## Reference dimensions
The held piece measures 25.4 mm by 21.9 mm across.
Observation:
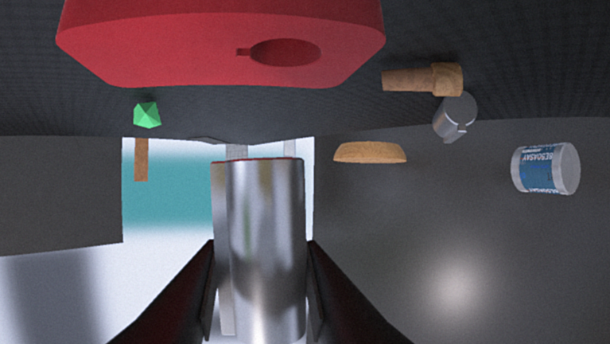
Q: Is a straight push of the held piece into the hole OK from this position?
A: No. Swing the held piece's back end 3 degrees to the left, pivoting on its tip. Roll it 4 degrees clockwise, as seen from its back end. Shift the held piece 6.0 mm to the right and 6.4 mm away from the viewer. Then guide it straight in.
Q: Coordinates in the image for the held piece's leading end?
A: (264, 159)
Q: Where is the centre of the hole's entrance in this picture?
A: (285, 55)
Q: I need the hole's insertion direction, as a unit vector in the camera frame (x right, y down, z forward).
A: [0.01, -1.00, -0.06]
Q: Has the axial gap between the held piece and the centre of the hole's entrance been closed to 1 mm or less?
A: no
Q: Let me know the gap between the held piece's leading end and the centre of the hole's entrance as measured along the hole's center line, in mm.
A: 33.4 mm
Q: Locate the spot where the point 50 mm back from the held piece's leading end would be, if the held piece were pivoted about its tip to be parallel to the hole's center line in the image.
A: (262, 329)
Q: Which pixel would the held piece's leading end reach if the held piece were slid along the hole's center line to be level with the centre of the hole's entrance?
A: (265, 46)
